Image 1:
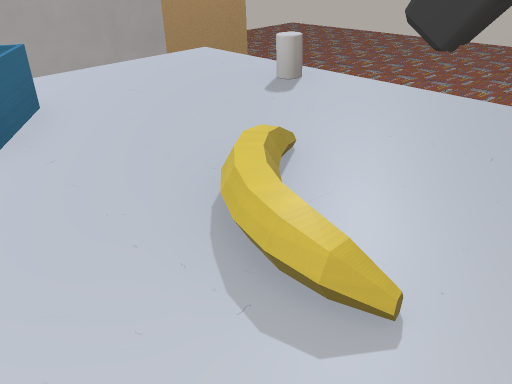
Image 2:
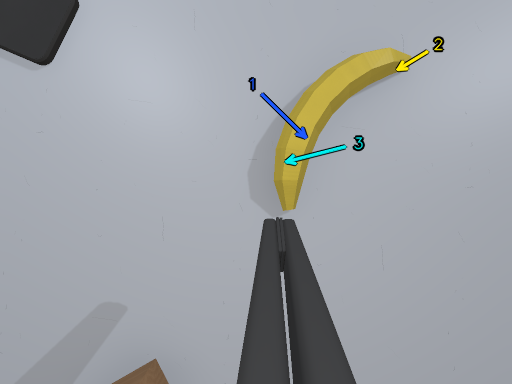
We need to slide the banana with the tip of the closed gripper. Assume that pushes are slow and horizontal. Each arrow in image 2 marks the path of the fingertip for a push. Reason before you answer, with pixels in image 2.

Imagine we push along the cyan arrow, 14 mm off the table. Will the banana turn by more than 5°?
Center of mass: (326, 110)
Path: (344, 146) to (286, 161)
Looking along the push, its line passes 33 mm left of the center of mass.
Pushing on the left turns it clockwise.
Answer: Yes
